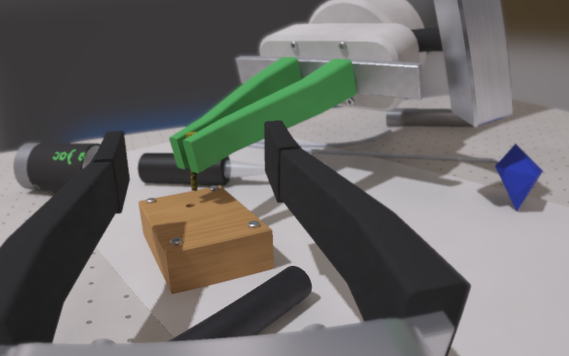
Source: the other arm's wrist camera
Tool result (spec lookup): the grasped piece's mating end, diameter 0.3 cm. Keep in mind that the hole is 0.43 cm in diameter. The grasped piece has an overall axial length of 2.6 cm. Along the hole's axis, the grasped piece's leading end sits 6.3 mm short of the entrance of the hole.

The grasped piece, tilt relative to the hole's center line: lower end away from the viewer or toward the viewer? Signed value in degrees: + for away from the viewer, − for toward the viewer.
-0.8
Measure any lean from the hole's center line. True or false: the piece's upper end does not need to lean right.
true
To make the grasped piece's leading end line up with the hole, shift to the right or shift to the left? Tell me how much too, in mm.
Left, 2.6 mm
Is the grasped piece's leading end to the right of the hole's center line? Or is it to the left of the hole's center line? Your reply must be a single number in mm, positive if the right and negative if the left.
2.6
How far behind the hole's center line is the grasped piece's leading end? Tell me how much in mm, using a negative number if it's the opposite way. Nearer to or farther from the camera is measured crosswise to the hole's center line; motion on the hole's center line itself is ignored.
2.0
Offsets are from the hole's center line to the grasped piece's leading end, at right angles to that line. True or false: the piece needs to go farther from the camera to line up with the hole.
False
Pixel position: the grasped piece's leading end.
x=194, y=190
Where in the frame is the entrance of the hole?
x=190, y=205
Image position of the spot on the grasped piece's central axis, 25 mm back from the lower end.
x=192, y=136
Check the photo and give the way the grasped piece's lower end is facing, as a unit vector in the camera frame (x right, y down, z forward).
[0.03, 0.97, 0.24]
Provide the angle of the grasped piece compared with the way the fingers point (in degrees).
74.2°
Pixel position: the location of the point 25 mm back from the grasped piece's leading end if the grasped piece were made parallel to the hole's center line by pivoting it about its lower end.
x=188, y=136
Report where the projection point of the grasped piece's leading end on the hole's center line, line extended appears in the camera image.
x=188, y=192
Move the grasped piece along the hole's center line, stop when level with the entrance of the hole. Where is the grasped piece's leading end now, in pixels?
x=195, y=203
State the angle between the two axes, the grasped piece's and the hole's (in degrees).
3.7°
